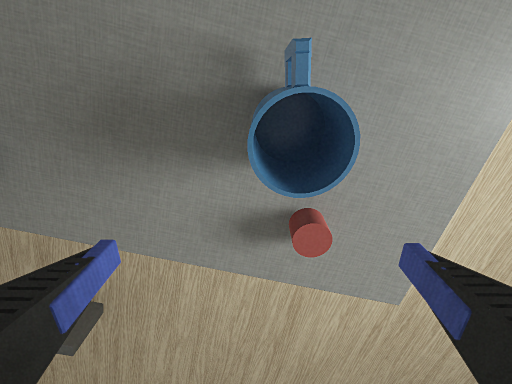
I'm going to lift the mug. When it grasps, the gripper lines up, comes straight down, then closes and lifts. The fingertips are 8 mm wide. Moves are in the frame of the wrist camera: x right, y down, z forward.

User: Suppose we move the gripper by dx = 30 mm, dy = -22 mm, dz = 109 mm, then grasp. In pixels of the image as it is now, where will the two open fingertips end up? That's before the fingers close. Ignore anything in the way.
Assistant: (229, 191) and (360, 192)

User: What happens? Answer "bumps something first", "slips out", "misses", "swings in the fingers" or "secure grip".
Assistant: slips out

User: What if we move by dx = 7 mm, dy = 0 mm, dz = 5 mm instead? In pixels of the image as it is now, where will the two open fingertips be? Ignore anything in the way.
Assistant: (145, 247) and (411, 250)

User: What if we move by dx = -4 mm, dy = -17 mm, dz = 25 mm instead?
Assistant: (139, 202) and (360, 204)

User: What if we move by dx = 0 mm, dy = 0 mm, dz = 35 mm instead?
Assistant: (156, 235) and (360, 237)

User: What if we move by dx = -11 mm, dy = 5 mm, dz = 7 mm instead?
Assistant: (101, 259) and (362, 262)
